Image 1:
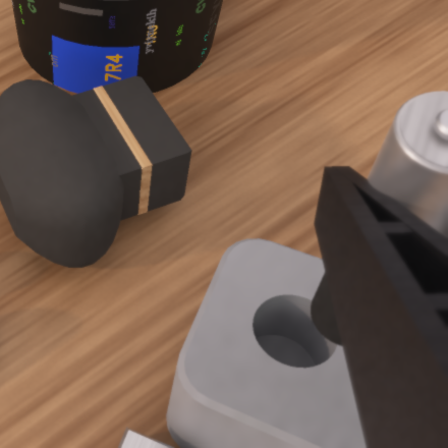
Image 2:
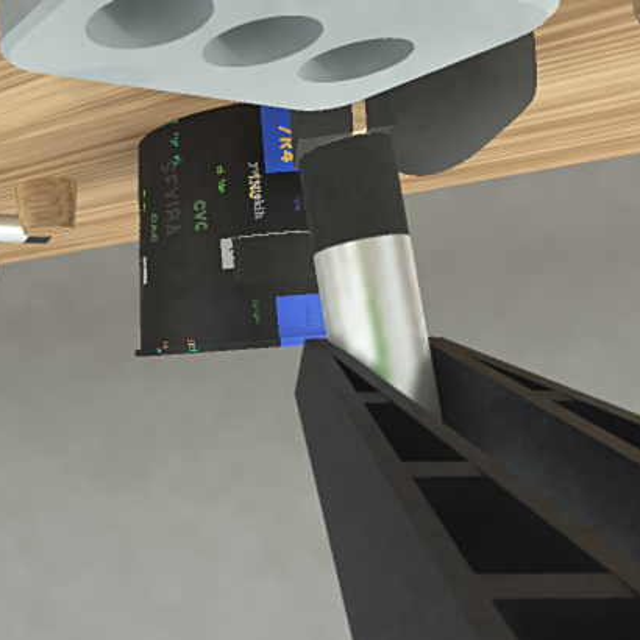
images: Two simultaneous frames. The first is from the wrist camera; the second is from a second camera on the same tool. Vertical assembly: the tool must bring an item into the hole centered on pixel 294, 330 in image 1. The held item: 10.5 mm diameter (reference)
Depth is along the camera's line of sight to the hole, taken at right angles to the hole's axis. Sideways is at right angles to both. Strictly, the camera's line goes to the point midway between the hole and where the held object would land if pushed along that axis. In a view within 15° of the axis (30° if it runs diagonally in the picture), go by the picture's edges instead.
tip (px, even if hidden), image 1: x=347, y=315
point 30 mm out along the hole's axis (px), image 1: x=344, y=221
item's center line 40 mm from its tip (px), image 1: x=439, y=153
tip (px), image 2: x=343, y=148
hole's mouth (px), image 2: x=354, y=61
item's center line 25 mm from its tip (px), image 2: x=378, y=351
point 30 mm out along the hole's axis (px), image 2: x=370, y=298
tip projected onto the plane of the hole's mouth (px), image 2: x=336, y=50
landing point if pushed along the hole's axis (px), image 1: x=327, y=352
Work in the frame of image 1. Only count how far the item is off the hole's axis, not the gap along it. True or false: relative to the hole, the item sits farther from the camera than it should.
False
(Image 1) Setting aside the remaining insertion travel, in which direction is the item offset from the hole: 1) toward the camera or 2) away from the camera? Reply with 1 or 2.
1
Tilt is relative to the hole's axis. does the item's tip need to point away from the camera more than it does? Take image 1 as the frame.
no
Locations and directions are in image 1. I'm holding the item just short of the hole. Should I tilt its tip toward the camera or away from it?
Toward the camera.
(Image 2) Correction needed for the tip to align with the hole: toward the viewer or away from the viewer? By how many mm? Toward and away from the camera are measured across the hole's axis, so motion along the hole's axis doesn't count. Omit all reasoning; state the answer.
away, 5.5 mm
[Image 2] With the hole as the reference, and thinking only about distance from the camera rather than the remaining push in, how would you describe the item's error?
Closer to the camera than the target
